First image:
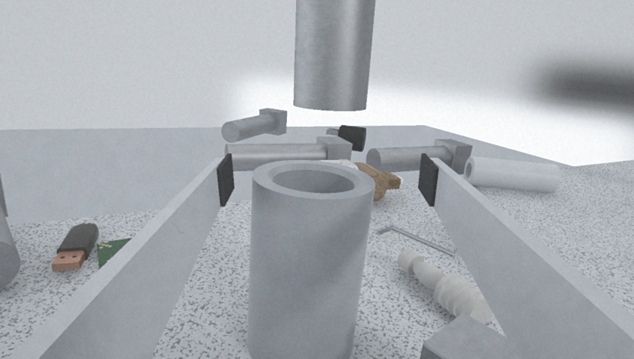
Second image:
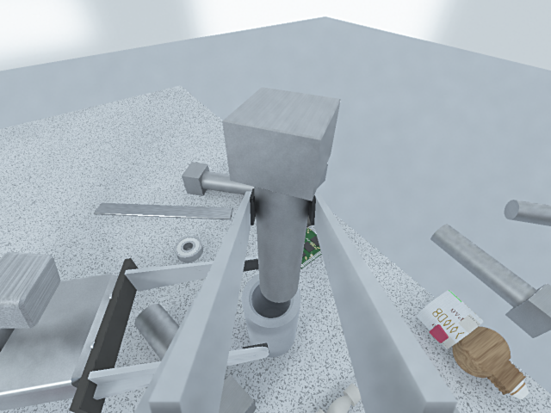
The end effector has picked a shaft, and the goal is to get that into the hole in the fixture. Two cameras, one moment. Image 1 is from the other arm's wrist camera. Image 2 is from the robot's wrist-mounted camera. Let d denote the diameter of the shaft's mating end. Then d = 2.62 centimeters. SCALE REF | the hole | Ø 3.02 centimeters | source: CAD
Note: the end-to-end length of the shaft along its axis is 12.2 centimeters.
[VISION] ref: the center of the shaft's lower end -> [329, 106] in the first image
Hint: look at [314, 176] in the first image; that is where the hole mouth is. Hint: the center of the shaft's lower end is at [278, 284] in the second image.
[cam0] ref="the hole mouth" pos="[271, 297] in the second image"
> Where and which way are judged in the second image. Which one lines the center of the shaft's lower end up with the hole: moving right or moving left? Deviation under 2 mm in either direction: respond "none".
left
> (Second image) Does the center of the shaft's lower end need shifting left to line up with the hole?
yes
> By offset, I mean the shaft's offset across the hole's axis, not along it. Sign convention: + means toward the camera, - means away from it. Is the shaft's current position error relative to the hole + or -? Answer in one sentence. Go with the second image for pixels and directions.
The error is +.
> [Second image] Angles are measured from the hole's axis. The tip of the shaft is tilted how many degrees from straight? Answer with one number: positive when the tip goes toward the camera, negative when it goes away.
+2°
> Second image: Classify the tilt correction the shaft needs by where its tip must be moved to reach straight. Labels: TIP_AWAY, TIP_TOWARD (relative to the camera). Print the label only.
TIP_AWAY
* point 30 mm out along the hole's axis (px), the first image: [321, 93]
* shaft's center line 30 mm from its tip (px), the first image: [334, 16]
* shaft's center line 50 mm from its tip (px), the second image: [280, 237]
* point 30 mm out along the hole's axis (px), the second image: [270, 277]
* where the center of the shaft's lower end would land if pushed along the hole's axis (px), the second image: [278, 300]
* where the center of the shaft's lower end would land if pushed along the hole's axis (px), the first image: [323, 173]
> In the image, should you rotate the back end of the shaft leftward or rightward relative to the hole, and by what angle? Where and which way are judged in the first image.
Rightward, 2°
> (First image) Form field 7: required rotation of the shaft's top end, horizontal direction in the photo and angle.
Right, 2°
